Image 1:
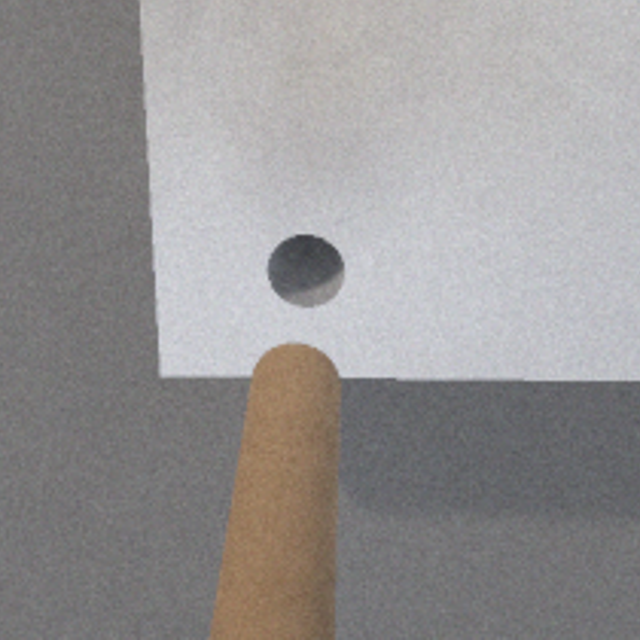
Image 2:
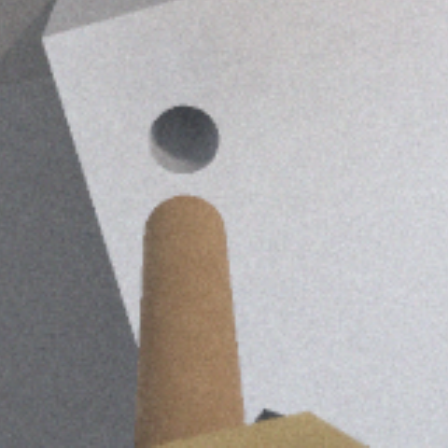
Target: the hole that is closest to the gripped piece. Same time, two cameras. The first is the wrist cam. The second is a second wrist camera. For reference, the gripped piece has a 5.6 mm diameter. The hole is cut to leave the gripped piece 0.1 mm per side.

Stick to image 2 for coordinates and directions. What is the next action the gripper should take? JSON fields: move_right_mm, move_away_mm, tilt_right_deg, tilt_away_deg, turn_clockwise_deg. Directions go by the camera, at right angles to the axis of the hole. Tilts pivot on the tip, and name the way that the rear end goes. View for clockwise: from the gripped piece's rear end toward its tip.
{"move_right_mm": -0.1, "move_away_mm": 0.0, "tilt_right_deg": -1, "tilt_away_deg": 0, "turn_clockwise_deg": 0}
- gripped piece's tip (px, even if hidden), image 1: [296, 380]
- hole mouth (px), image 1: [306, 271]
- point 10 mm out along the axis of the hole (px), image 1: [300, 337]
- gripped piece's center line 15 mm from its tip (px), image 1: [282, 533]
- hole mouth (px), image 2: [183, 139]
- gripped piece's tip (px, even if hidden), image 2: [184, 231]
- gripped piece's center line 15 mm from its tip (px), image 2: [188, 359]
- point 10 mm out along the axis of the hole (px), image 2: [183, 195]
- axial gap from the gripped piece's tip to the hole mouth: 15.5 mm
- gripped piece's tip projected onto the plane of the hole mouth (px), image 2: [184, 139]
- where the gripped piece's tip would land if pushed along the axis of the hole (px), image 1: [306, 270]
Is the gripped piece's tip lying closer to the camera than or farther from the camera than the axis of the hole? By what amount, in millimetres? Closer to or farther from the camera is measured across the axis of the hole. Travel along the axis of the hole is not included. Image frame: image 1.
0.1 mm closer
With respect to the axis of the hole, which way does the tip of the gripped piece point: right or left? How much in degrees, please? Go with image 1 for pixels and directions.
0 degrees
